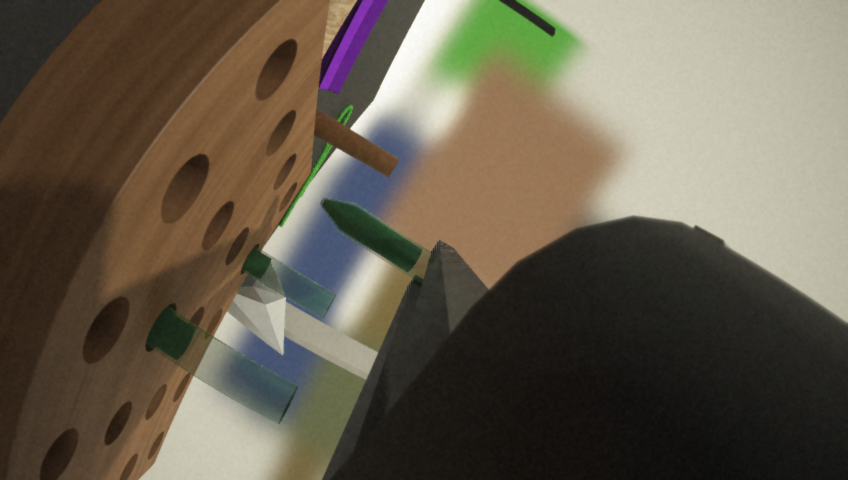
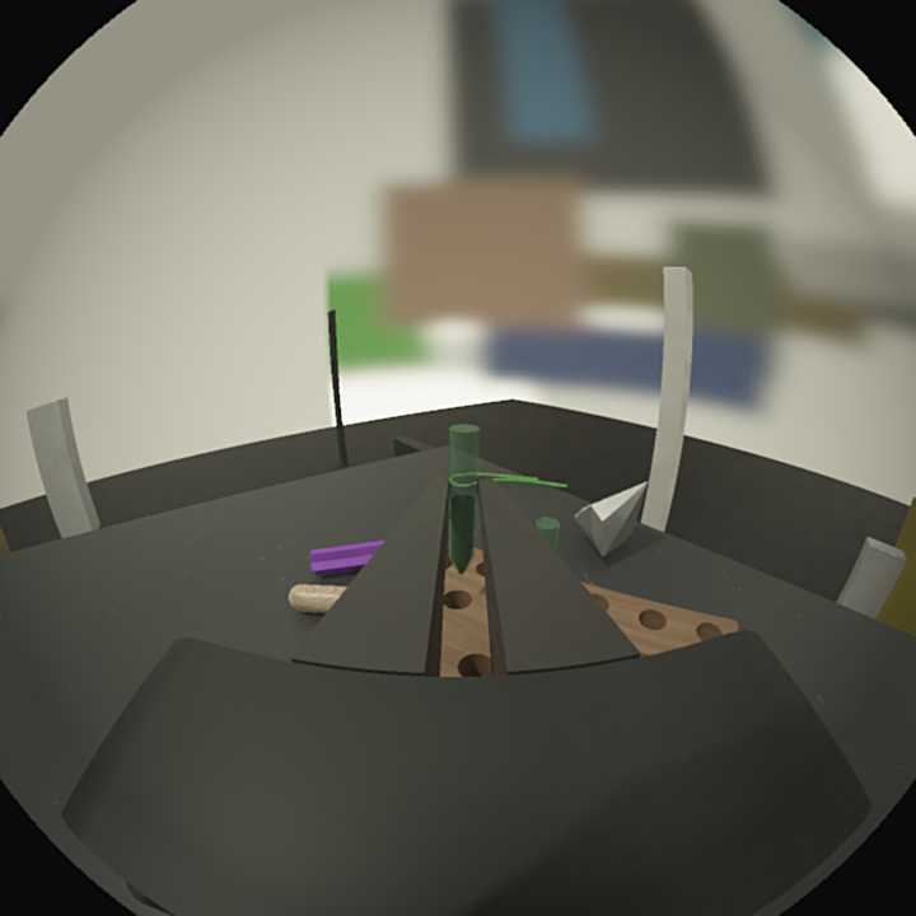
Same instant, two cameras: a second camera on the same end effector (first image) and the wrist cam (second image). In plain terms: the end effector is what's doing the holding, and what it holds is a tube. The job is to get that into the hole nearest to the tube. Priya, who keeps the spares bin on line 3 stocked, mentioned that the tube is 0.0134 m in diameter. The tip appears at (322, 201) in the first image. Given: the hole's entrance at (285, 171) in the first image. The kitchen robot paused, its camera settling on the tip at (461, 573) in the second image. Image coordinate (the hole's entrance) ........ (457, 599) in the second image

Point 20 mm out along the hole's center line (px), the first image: (326, 196)
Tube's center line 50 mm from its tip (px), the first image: (424, 267)
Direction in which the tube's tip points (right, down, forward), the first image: [-0.83, -0.54, -0.15]
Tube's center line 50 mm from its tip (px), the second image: (463, 490)
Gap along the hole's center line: 19.3 mm
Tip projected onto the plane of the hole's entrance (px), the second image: (461, 599)
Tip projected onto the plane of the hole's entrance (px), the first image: (282, 177)
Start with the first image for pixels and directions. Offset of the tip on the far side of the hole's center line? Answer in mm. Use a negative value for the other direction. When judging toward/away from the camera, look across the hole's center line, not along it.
1.0
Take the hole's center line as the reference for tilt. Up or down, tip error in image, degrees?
Up 2°
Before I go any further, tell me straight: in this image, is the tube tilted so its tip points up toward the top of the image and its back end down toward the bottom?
Yes
